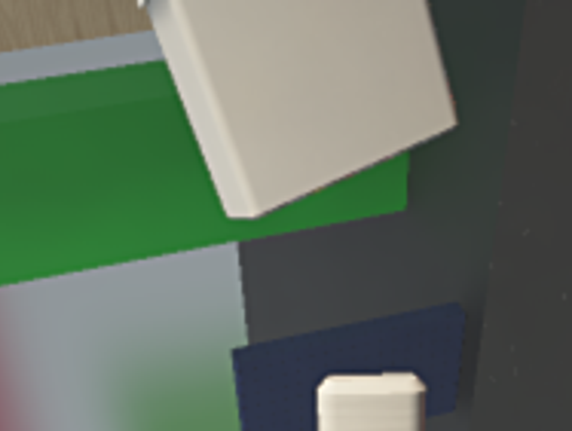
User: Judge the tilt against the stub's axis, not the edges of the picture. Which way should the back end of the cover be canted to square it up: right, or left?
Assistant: It should be canted right.

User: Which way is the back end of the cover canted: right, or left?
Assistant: It's canted left.

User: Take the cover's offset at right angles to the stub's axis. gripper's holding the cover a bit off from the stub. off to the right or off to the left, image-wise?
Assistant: to the left

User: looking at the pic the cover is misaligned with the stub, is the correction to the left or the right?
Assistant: to the right

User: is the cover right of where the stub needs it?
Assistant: no
